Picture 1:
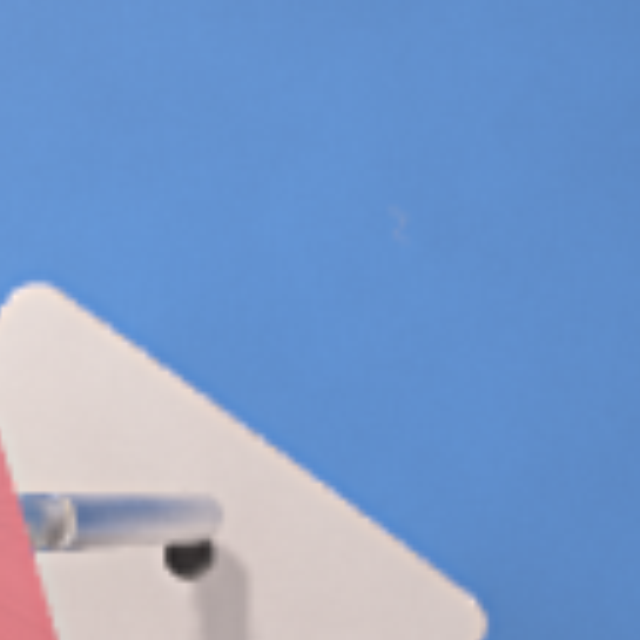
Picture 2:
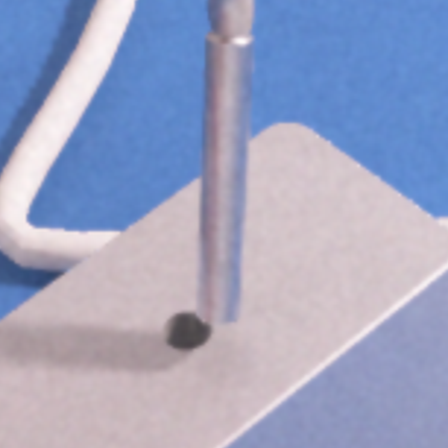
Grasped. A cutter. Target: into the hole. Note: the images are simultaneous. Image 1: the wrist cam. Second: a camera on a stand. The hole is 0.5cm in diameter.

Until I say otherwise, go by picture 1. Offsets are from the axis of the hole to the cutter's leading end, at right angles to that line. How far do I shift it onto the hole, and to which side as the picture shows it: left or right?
1.0 mm to the left
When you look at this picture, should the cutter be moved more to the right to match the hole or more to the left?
left
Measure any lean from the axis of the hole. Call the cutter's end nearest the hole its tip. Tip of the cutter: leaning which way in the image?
Right
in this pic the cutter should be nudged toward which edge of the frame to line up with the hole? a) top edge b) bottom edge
b
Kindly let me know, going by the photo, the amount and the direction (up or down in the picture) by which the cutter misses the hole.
Up, 3.7 mm
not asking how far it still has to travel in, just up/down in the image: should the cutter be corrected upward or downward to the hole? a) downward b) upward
a
